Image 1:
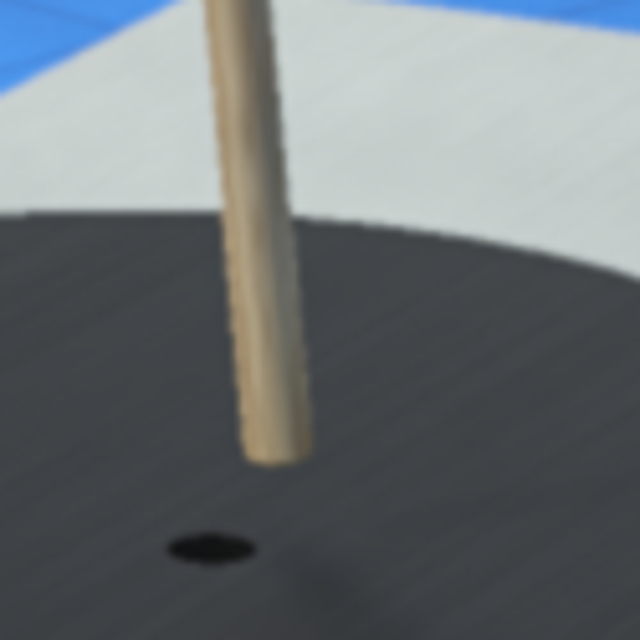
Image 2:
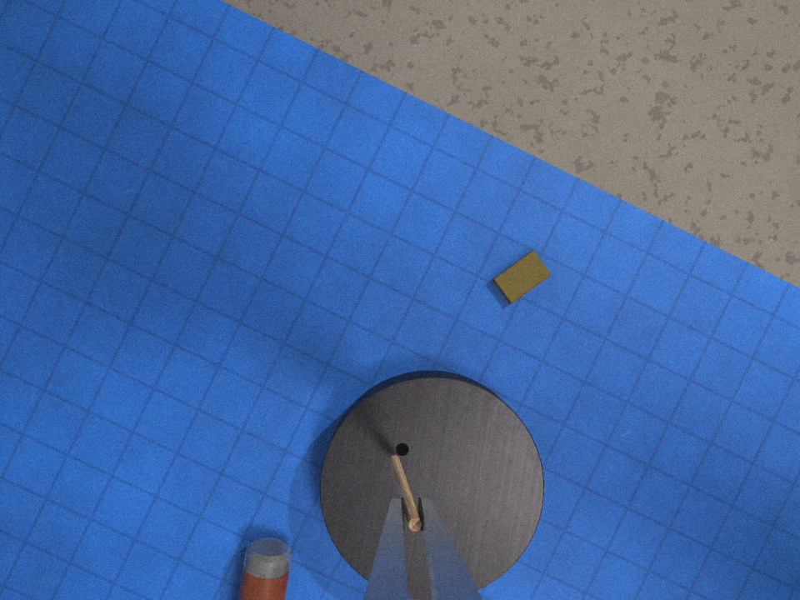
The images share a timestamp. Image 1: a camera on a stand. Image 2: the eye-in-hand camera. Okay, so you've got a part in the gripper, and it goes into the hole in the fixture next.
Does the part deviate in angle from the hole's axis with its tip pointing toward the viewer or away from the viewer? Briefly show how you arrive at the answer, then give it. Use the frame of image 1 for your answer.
If it were straight, the part would be seen about 70° from end-on
It's seen about 72° from end-on
Its back end leans 72 - 70 = 2° away from the viewer, so its tip points toward the viewer
Answer: Toward
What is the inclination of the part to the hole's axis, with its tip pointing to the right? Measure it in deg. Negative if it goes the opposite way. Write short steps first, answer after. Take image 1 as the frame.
Tip at (279, 456)
30 mm back along its center line: (239, 26)
If it were straight, that would be at (278, 29)
The difference has a component of 38.5 px to the left
At about 15.42 px/mm, that's 38.5 / 15.42 = 2.5 mm
Its back end leans asin(2.5 / 30) = 5° that way, so its tip points to the right
Answer: 5
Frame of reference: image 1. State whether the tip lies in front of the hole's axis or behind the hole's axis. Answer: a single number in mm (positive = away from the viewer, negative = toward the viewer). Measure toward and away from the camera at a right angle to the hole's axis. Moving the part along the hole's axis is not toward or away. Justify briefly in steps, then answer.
Image 1: tip at (279, 456), hole at (211, 549)
Image 2: tip at (394, 459), hole at (402, 449)
Let g be the gap along the axis, d the offset away from image 1's camera, and s the offset to the right in image 1
s ≈ 4.5 mm
In image 1 it looks 6.2 mm out along the axis: 0.93 g + 0.36 d = 6.2
In image 2 it looks 4.1 mm out along the axis: 0.29 g + 0.93 d + 0.25 s = 4.1
Solving: g = 6.2 mm, d = 1.3 mm
Answer: 1.3
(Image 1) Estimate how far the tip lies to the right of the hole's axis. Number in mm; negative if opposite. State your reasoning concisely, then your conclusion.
Tip at (279, 456), hole at (211, 549)
Gap along the axis ≈ 6.2 mm
Pushed straight in, it lands at (279, 542)
Its miss has a component of 68.0 px to the right
Scale that way ≈ 15.09 px/mm
Offset = 68.0 / 15.09 = 4.5 mm
Answer: 4.5
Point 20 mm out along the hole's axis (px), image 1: (210, 268)
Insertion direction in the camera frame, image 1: [0.06, 0.95, 0.29]
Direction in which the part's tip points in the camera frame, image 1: [0.14, 0.96, 0.24]
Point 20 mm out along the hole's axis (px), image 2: (403, 463)
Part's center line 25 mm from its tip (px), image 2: (400, 479)
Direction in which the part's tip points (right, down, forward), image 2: [-0.11, -0.02, 0.99]
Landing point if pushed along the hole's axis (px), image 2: (394, 455)
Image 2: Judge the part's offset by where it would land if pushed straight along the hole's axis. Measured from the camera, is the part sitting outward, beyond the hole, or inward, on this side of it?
Outward
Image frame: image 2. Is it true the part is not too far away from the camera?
No
